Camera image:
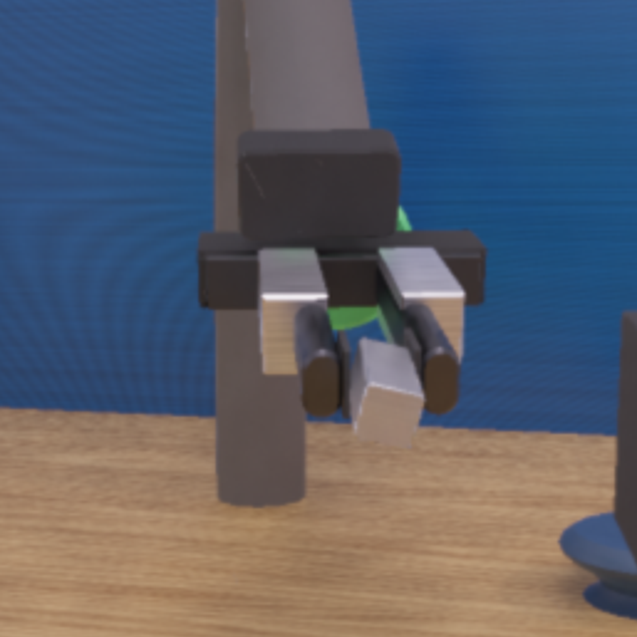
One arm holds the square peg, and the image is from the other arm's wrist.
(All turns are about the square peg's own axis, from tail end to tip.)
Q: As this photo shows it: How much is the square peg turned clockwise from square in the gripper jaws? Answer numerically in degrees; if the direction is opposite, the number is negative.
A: 14

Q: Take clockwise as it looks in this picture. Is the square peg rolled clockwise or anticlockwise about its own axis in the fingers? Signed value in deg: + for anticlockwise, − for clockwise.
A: -14

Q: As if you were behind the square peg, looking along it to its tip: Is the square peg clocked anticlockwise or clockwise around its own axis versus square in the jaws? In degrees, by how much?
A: 14 degrees anticlockwise

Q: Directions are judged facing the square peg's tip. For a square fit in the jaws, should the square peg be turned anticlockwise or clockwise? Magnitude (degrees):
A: 14 degrees anticlockwise
